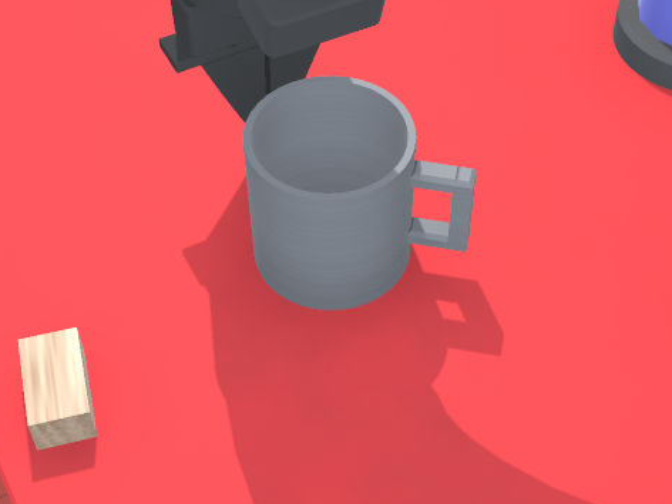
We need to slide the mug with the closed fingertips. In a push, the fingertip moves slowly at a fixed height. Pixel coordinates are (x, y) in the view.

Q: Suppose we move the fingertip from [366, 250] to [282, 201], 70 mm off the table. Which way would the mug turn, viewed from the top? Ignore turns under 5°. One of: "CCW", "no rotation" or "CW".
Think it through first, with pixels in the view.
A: In the view, it goes mostly left.
The center of mass is at [343, 204]. Projected to the push's height, it's at [343, 149].
The push's line passes below the center of mass.
Pushing left, below the center of mass, turns it clockwise.
Answer: CW
